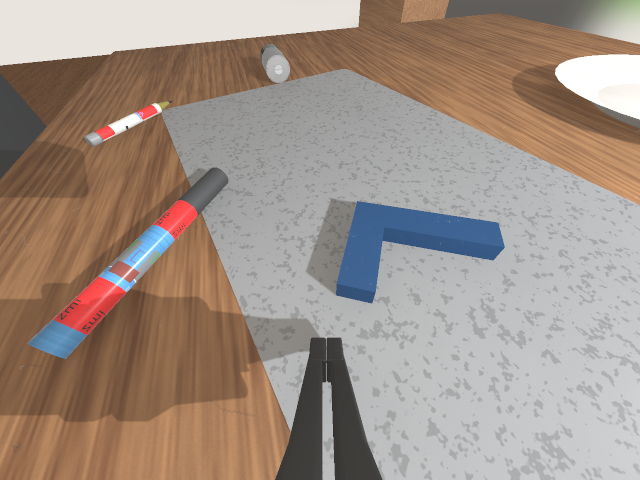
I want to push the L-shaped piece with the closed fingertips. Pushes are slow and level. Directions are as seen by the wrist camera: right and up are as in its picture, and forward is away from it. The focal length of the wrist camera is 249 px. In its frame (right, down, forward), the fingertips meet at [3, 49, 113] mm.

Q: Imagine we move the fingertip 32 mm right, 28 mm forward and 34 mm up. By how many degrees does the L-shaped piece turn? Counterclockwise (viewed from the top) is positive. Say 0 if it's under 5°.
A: 0

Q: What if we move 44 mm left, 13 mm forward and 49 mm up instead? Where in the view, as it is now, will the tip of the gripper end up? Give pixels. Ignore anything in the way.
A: [238, 238]

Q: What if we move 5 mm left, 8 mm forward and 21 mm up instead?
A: [314, 298]
